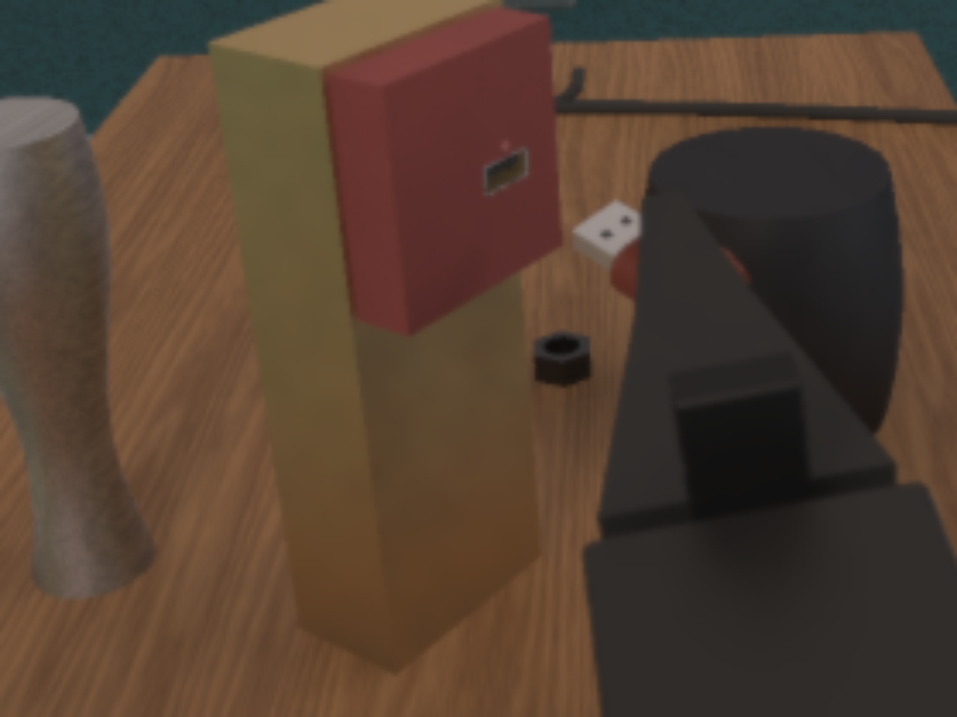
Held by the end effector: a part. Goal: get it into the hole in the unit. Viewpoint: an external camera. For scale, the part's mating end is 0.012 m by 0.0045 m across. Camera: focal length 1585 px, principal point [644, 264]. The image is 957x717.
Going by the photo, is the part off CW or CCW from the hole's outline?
It's off 11° CCW.

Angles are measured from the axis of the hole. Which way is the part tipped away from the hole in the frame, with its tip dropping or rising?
rising

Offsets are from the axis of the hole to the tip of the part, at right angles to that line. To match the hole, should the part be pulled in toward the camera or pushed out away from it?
Pushed out
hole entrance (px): [506, 171]
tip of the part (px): [593, 223]
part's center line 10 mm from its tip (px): [633, 247]
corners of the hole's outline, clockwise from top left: [484, 169], [525, 148], [527, 172], [486, 194]
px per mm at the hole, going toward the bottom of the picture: 5.1
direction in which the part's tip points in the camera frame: [-0.74, -0.45, 0.50]
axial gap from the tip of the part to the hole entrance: 24.2 mm
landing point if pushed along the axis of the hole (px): [493, 197]
